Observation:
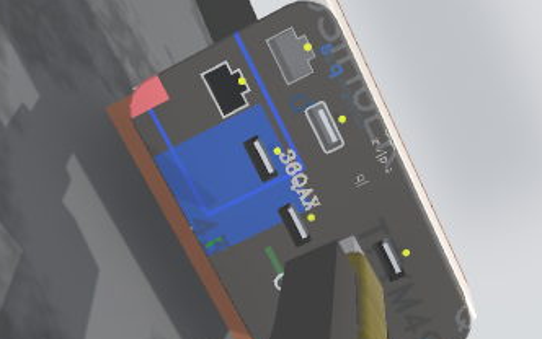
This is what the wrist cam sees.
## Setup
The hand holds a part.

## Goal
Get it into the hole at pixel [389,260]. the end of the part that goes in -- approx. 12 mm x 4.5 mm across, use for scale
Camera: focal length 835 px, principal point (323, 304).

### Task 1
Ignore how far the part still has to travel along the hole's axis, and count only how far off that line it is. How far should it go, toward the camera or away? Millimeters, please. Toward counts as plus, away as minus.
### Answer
-4.3 mm
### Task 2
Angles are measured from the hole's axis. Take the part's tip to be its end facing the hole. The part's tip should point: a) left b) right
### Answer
b
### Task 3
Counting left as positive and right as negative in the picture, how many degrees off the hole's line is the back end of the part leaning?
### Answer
-4°
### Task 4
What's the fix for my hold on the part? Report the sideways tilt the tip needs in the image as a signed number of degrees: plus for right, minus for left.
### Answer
4°
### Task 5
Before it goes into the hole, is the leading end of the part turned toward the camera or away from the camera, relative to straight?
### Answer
toward
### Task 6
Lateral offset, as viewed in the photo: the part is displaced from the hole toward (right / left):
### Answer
Left
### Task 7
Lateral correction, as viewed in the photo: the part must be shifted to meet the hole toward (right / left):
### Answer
Right
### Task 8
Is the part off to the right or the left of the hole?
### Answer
It's off to the left.
